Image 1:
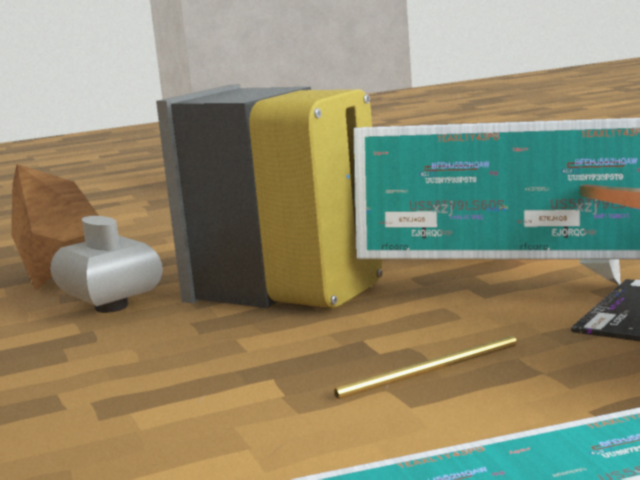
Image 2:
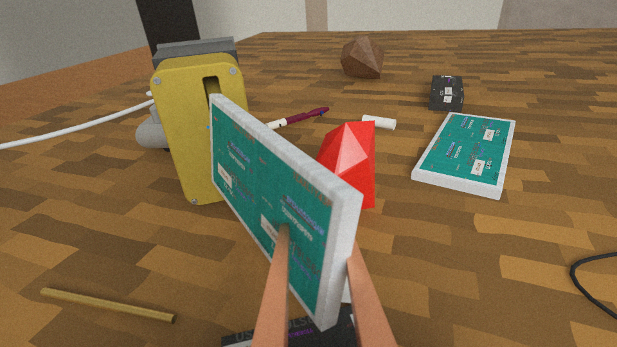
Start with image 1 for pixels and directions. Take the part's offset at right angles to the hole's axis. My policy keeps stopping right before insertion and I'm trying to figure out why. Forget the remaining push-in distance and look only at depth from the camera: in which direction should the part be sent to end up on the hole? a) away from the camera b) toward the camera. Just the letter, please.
a

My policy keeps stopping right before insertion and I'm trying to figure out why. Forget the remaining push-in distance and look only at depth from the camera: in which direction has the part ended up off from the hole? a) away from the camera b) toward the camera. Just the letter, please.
b

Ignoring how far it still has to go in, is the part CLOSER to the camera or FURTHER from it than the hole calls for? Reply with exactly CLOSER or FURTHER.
CLOSER

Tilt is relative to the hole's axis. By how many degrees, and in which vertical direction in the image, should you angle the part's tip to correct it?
3.3° up

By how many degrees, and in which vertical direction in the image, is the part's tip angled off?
3.3° down

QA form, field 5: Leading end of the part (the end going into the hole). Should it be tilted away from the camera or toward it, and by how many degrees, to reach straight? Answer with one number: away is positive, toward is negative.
16.9°

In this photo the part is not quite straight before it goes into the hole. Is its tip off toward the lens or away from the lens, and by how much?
Toward the lens, 16.9°

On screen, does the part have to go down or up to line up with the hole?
Up
